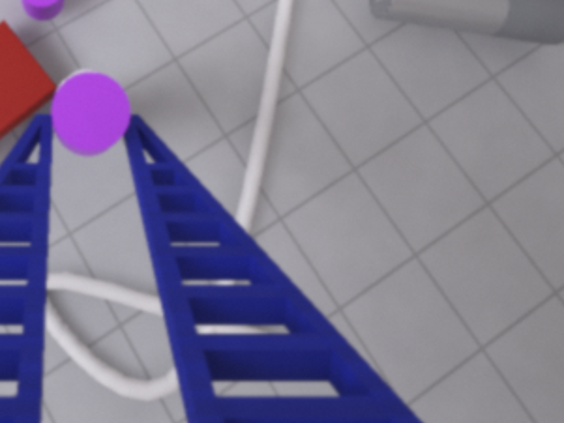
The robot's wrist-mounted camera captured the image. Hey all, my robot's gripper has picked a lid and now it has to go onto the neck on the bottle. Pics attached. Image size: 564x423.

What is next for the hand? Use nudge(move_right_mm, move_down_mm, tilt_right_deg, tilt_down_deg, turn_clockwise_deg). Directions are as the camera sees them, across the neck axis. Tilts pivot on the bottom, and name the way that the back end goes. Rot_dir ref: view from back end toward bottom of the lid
nudge(0.0, -9.3, 0, 0, 0)
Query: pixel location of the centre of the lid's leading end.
[87, 120]
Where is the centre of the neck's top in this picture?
[86, 90]
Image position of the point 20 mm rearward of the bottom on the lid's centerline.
[90, 110]
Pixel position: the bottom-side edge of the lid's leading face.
[88, 156]
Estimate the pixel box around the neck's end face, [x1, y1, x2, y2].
[64, 68, 108, 112]
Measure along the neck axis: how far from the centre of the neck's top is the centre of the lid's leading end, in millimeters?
Hard to tell when looking along the axis: probably 2 to 19 mm. A look from the side would help.
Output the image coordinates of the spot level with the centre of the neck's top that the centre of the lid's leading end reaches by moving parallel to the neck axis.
[86, 124]
